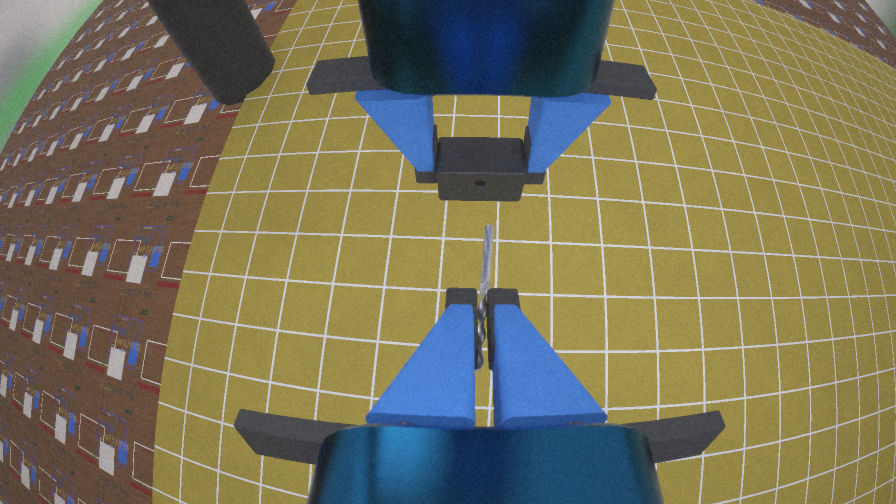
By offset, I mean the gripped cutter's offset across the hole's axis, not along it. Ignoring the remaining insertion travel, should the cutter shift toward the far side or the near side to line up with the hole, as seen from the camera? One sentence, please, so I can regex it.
It should shift toward the far side.
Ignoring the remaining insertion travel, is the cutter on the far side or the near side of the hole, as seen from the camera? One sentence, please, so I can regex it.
It is on the near side.
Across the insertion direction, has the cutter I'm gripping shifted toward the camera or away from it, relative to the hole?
It has shifted toward the camera.
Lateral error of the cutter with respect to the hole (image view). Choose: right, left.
Right
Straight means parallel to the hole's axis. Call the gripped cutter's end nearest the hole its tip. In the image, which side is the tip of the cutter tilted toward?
Right
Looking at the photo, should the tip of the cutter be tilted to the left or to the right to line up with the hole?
To the left.
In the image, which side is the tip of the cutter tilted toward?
Right
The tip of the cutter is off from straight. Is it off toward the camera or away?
away
